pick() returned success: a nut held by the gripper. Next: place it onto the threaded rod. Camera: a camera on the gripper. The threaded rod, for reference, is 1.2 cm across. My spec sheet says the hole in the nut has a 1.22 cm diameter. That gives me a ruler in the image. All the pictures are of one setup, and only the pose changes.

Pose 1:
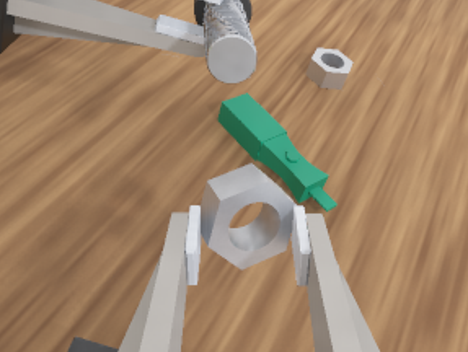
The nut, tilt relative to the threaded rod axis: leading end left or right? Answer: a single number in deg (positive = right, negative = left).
-16

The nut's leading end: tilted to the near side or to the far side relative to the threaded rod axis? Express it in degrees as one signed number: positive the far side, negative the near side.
4

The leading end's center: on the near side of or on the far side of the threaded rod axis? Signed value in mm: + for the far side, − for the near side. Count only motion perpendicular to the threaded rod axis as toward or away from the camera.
31.3
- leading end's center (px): (239,205)

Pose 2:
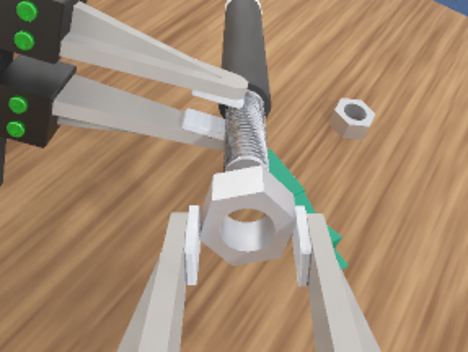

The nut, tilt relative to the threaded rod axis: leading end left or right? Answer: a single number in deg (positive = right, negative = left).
0

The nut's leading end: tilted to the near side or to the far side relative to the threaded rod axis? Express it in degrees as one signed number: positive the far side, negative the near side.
0

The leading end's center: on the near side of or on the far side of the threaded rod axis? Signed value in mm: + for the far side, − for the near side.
0.0
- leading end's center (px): (246,202)

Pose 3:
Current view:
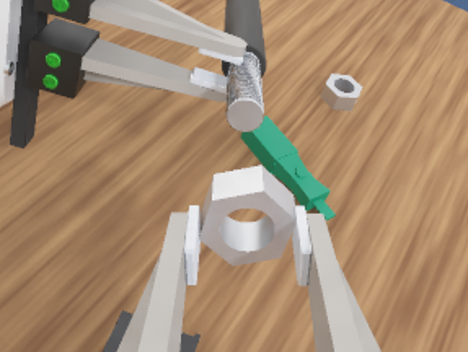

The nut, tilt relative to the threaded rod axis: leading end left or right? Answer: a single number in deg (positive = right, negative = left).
0

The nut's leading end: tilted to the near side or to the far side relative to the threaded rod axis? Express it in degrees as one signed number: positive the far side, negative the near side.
0

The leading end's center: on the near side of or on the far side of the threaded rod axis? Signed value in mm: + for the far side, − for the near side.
-0.1
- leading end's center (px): (246,202)

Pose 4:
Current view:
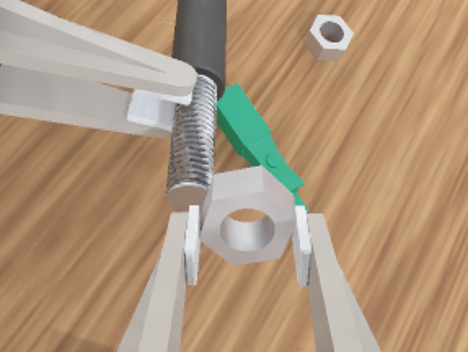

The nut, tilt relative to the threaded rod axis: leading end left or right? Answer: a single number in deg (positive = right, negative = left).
1

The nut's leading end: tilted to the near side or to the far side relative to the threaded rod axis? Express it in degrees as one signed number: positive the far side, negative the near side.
18

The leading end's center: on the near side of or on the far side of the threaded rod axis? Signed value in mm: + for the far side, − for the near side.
-4.3
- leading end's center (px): (246,202)

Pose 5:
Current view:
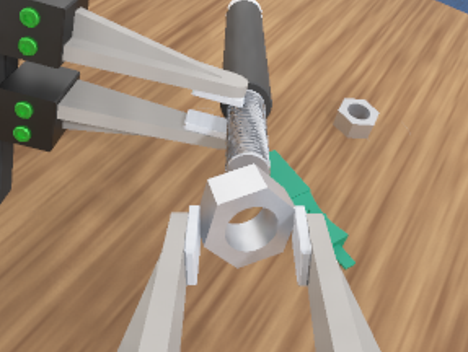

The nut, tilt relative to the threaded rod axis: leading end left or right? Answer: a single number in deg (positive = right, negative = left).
-15

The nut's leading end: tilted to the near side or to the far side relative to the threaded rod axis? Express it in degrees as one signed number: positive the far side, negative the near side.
0

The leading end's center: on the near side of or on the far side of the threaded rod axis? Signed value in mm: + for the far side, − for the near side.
0.1
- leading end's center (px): (239,203)
